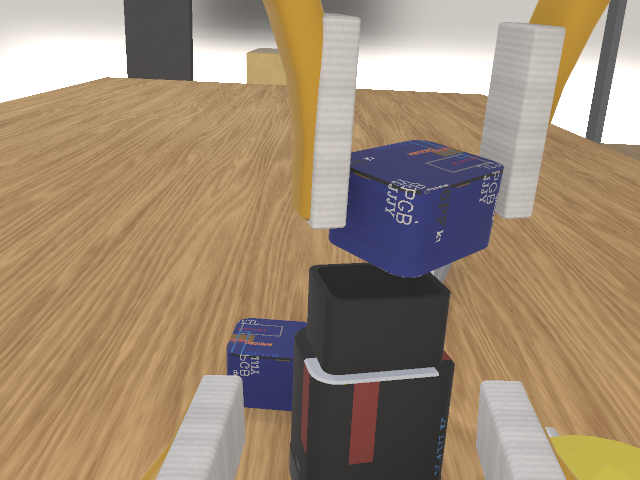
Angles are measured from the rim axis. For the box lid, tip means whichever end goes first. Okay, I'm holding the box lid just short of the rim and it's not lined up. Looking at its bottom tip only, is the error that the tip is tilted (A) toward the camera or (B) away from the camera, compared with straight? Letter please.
B
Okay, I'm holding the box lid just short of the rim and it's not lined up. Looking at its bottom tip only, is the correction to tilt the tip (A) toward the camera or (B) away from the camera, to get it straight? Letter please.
A
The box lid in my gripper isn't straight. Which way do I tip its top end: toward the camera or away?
Away from the camera.
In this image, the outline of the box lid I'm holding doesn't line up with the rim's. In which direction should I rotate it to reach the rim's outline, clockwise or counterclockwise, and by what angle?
Clockwise, 30°.
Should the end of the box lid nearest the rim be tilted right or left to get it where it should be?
right
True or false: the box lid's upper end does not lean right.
false
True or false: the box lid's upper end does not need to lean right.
true
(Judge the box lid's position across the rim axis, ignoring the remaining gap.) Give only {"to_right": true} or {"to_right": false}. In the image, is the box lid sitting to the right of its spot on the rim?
{"to_right": true}
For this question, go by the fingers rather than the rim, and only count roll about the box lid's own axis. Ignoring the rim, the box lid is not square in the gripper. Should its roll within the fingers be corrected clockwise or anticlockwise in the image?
Clockwise
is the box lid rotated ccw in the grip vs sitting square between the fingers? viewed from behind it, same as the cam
yes
